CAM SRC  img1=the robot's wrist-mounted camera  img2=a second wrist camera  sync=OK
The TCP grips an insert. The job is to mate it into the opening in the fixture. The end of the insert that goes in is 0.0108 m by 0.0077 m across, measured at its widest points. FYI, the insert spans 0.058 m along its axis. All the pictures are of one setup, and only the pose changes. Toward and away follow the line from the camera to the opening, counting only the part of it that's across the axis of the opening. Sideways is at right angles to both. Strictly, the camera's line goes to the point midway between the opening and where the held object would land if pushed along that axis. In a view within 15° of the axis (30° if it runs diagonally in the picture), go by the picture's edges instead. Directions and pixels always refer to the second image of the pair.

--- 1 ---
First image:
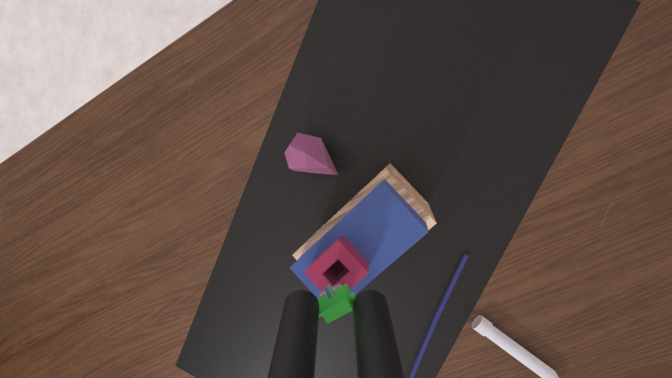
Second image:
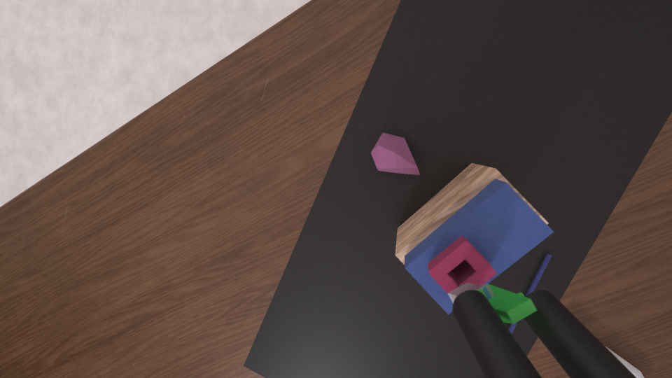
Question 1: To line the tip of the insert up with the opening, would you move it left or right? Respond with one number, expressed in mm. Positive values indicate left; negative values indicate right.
-4.7
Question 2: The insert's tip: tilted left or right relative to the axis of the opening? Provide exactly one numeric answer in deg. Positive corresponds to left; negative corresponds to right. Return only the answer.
+18
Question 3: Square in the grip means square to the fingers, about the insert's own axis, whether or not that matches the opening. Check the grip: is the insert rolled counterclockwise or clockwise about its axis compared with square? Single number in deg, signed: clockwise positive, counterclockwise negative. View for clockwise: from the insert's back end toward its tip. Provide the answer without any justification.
-27
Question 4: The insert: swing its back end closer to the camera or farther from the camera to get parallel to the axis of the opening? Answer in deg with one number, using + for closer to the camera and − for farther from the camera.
-12
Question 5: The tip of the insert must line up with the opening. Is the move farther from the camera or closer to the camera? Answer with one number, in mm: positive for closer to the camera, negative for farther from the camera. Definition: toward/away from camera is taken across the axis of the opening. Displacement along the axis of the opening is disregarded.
+9.4
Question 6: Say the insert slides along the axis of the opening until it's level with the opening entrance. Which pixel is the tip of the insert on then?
(459, 293)
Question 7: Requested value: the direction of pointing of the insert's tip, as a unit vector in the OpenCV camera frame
[-0.03, 0.19, 0.98]

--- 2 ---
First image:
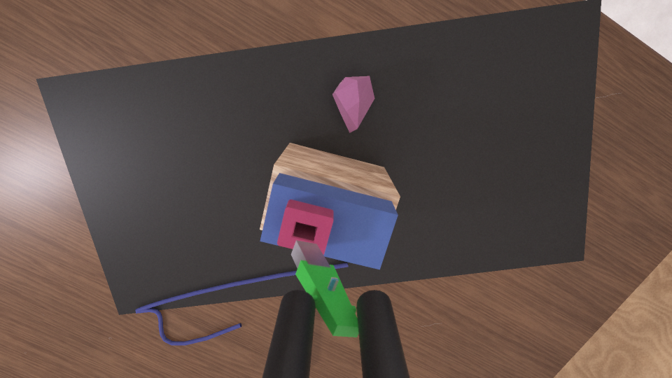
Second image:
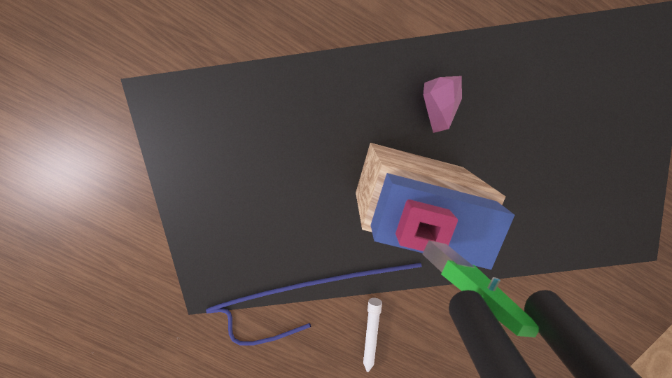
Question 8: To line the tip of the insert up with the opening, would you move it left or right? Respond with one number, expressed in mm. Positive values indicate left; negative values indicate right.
-1.8
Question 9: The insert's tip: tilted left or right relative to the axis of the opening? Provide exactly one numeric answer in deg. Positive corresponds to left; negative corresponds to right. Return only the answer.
+14
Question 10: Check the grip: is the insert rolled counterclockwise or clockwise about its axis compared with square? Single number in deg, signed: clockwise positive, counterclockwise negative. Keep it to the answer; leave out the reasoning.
+22
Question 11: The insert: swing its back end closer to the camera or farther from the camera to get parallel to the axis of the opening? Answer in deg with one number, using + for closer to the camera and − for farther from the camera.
+15
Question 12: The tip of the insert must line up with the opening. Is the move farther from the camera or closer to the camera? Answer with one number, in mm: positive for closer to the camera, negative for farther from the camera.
+3.3
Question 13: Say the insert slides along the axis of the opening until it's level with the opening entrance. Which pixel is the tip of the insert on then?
(428, 238)
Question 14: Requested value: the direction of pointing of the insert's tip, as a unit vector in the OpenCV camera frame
[-0.34, -0.35, 0.87]

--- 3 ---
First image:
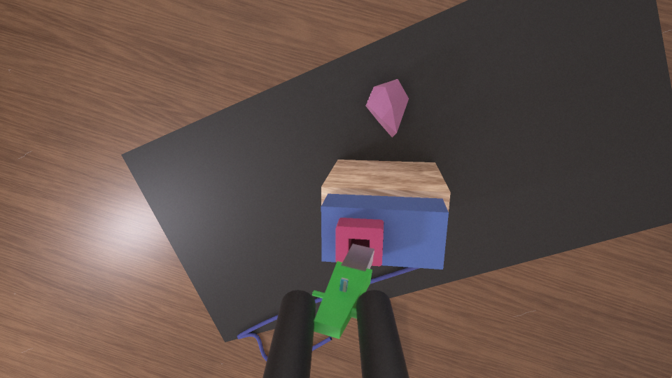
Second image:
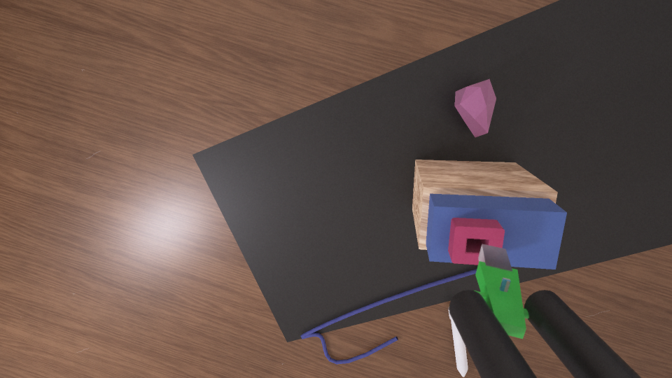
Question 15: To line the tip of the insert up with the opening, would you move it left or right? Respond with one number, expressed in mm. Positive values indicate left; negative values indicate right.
+4.6
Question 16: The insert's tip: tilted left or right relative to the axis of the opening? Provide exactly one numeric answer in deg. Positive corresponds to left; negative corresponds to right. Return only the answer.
-8
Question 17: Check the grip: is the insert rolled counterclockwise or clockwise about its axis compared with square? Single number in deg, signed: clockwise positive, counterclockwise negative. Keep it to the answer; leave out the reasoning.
+6
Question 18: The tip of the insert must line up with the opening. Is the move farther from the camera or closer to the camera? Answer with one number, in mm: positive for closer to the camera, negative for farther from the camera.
-1.8
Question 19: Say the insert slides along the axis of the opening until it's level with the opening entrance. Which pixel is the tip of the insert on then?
(484, 240)
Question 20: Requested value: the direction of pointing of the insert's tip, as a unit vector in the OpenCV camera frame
[0.28, -0.30, 0.91]

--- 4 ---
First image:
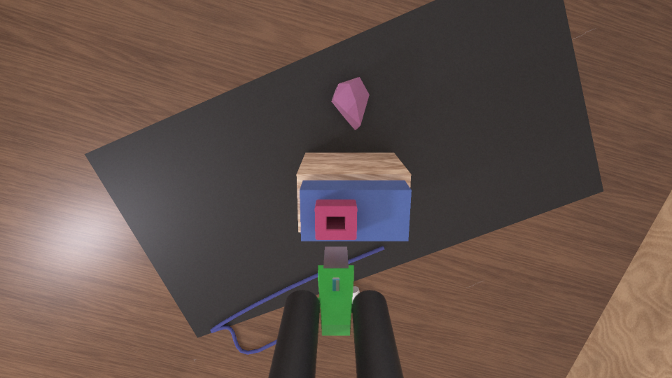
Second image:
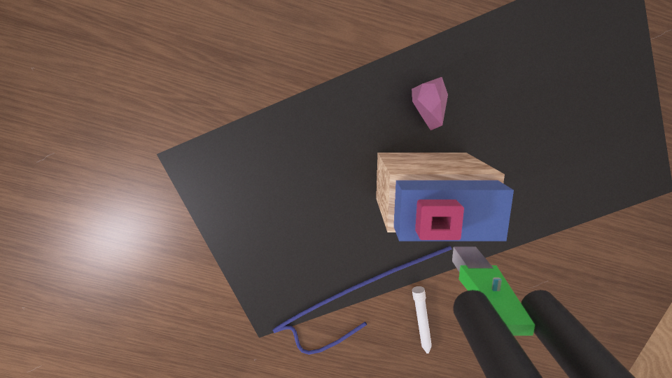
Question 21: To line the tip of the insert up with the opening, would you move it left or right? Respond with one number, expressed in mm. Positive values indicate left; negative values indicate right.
0.0
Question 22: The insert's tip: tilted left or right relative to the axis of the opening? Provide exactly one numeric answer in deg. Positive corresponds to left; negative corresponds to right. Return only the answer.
0
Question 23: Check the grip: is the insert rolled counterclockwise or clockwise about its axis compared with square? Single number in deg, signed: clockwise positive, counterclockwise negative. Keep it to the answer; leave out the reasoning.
0
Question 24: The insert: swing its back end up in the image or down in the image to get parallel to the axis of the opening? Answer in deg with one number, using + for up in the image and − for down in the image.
0
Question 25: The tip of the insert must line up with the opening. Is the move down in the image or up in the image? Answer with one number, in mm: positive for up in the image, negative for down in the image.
0.0
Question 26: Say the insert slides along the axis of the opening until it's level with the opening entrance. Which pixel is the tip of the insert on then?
(441, 223)
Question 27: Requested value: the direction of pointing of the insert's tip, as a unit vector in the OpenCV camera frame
[0.00, -0.29, 0.96]

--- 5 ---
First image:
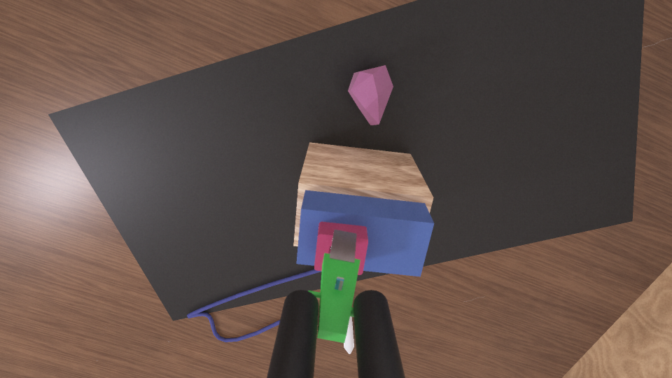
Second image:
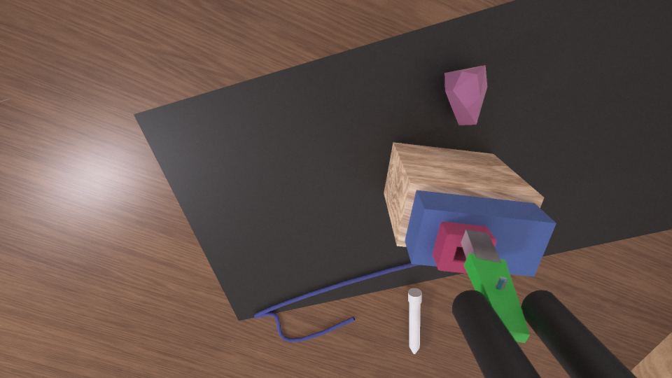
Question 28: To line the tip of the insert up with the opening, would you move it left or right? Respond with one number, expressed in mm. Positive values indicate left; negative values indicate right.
+7.3
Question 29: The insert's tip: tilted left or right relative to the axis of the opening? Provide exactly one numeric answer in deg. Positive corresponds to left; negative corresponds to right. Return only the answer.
-6
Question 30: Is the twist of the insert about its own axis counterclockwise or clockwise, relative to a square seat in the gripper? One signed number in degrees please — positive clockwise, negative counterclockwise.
+9
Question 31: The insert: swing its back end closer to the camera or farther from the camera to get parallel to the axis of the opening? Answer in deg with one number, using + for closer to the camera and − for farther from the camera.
+1
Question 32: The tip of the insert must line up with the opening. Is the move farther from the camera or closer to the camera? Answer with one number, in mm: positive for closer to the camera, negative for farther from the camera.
-8.4
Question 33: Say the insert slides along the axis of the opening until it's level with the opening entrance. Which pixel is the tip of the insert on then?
(473, 236)
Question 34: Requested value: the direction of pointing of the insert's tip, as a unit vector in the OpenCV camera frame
[0.09, -0.47, 0.87]
